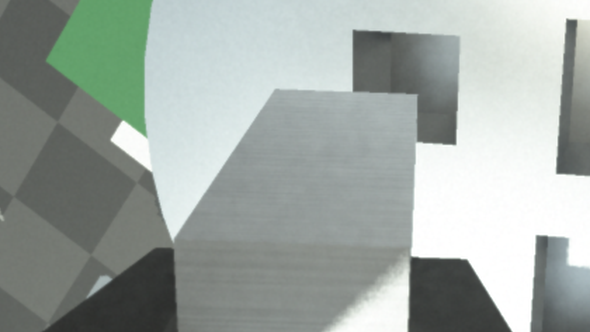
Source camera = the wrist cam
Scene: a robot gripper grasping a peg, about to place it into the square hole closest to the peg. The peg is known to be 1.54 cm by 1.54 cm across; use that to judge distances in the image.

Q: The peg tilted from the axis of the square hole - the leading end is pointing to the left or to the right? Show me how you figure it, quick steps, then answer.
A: Leading end at (345, 161)
30 mm back along its center line: (322, 246)
If it were straight, that would be at (255, 232)
The difference has a component of 64.0 px to the right
At about 11.13 px/mm, that's 64.0 / 11.13 = 5.8 mm
Its back end leans asin(5.8 / 30) = 11° that way, so its leading end points to the left
So: Left
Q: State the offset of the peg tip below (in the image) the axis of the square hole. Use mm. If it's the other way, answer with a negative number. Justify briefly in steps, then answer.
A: Leading end at (345, 161), square hole at (405, 88)
Gap along the axis ≈ 42.4 mm
Pushed straight in, it lands at (421, 101)
Its miss has a component of 13.2 px toward the bottom of the picture
Scale that way ≈ 6.92 px/mm
Offset = 13.2 / 6.92 = 1.9 mm
So: 1.9
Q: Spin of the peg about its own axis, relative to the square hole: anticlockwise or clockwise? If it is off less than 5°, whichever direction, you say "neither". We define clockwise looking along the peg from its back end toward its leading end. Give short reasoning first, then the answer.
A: Across its leading end, its midline runs from (276, 158) to (415, 163)
Matched to the square hole, that would run from (276, 159) to (415, 163)
So it's rolled about 1° clockwise
So: neither
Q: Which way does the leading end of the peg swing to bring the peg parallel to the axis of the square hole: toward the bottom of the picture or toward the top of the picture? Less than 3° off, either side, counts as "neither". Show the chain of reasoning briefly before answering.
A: Leading end at (345, 161)
30 mm back along its center line: (322, 246)
If it were straight, that would be at (255, 232)
The difference has a component of 13.2 px toward the bottom of the picture
At about 11.18 px/mm, that's 13.2 / 11.18 = 1.2 mm
Its back end leans asin(1.2 / 30) = 2° that way, so its leading end points toward the top of the picture
So: neither
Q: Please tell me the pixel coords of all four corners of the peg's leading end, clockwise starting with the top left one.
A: (275, 88), (417, 94), (413, 230), (277, 225)
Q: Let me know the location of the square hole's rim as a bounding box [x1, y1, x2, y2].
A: [352, 29, 460, 145]
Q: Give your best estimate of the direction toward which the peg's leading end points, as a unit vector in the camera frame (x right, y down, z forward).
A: [-0.02, -0.37, 0.93]
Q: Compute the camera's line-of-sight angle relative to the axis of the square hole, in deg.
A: 15
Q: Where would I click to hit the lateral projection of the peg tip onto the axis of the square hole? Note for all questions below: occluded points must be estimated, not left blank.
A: (324, 143)
